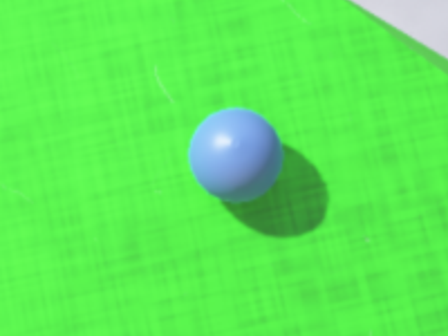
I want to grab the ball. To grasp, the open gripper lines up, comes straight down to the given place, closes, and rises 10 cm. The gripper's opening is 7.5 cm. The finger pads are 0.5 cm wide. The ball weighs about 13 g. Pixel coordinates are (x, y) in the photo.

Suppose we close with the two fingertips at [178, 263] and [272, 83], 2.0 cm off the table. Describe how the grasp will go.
It's held firmly, and lifts cleanly.
